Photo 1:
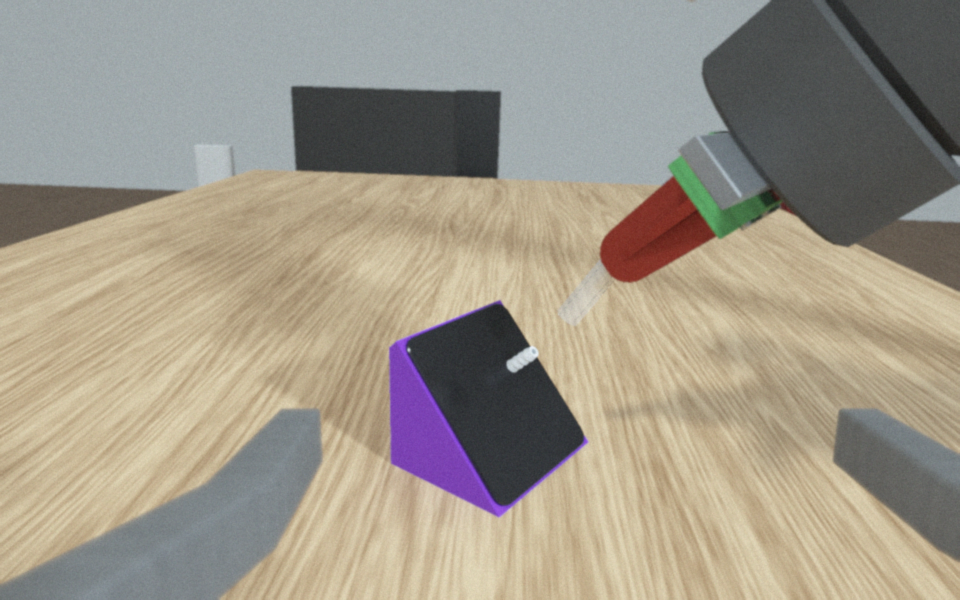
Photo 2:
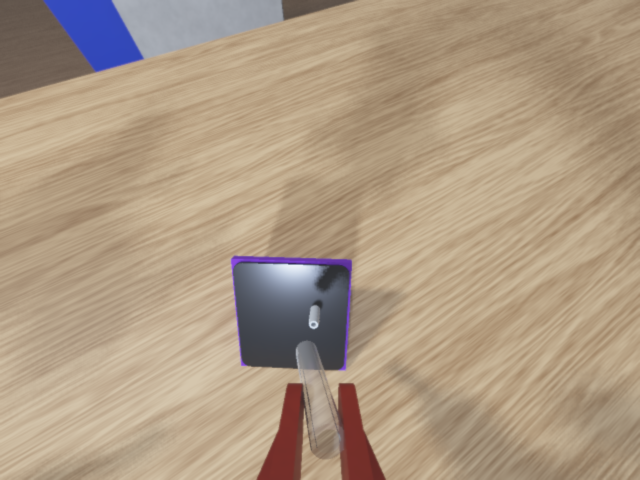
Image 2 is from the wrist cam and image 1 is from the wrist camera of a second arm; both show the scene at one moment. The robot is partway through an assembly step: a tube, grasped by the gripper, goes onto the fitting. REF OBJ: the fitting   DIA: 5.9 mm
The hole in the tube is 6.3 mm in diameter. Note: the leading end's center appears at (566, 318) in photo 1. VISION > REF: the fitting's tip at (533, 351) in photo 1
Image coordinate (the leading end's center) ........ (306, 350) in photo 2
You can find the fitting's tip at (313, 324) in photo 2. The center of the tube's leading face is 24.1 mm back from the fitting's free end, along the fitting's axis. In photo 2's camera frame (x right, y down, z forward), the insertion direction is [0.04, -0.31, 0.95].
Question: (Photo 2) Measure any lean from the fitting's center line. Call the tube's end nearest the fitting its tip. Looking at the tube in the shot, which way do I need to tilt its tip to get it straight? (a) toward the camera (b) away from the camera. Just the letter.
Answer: a
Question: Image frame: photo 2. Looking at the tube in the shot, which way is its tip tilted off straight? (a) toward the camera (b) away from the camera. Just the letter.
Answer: b
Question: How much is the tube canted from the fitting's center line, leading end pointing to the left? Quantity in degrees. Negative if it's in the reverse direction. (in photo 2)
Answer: 10
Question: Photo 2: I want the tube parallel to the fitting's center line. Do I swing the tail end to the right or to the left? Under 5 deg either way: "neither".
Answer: left
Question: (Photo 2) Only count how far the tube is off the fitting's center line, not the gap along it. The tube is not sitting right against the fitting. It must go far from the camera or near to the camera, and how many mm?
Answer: Far from the camera, by 4 mm.
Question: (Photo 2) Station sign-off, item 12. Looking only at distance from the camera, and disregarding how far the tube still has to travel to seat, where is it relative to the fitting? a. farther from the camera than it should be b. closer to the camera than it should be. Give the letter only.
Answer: b
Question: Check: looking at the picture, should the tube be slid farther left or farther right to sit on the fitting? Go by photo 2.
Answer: Farther right
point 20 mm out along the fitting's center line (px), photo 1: (566, 329)
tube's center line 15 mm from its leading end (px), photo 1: (590, 290)
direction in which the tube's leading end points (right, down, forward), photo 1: [-0.56, 0.73, 0.40]
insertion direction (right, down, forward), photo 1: [-0.61, 0.49, 0.63]
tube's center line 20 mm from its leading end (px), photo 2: (312, 375)
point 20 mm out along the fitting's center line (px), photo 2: (310, 351)
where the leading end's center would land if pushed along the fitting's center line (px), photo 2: (310, 318)
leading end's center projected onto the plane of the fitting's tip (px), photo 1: (527, 345)
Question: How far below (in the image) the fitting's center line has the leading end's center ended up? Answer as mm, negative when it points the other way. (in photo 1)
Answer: -4
